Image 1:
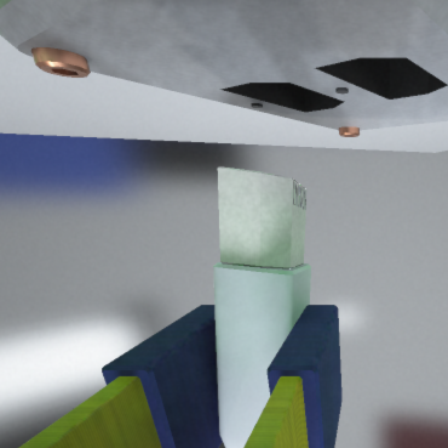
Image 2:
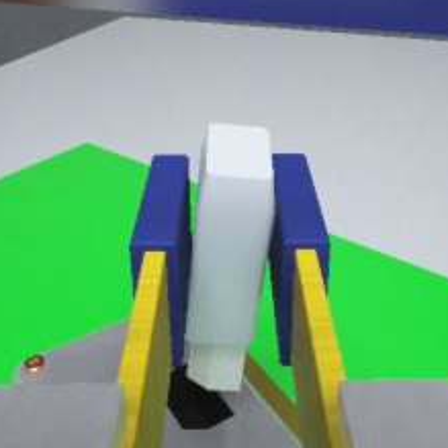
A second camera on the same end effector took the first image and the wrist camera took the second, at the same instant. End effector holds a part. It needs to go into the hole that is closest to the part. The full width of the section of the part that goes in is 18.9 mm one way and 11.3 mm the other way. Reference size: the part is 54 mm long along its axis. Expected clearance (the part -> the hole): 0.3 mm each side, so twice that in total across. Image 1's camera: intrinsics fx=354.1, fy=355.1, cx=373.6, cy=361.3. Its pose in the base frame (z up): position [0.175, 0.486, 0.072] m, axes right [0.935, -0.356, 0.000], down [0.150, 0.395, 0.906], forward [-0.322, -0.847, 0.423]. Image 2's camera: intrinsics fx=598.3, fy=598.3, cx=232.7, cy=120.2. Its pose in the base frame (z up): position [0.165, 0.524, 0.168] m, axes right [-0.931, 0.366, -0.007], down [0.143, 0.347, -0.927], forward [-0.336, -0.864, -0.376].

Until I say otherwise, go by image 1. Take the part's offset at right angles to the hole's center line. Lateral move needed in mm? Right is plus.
5.2 mm
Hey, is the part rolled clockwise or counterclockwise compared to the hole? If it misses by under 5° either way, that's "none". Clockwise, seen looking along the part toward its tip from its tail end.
clockwise
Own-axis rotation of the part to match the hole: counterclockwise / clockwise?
counterclockwise
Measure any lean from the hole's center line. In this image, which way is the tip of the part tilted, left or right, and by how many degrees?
Right, 7 degrees
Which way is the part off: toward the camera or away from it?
Away from the camera, 1.7 mm.
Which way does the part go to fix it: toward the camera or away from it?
Toward the camera, 1.7 mm.
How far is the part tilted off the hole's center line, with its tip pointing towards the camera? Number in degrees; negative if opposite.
-5
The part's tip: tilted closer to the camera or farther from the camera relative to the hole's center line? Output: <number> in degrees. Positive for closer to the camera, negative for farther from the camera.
-5
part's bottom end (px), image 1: (269, 180)
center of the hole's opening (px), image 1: (292, 97)
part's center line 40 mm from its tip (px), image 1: (267, 381)
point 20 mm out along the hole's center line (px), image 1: (302, 225)
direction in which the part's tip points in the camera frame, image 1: [0.11, -0.94, -0.32]
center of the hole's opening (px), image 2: (191, 397)
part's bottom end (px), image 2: (213, 353)
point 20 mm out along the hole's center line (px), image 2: (188, 328)
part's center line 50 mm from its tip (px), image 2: (236, 167)
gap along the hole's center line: 12.2 mm
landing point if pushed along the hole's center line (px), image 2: (214, 394)
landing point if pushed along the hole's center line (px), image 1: (260, 98)
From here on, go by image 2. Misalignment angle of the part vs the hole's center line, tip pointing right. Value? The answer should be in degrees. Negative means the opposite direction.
-6
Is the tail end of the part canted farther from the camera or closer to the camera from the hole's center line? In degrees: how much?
closer, 7°
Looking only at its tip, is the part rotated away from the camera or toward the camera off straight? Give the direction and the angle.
Away from the camera, 7°
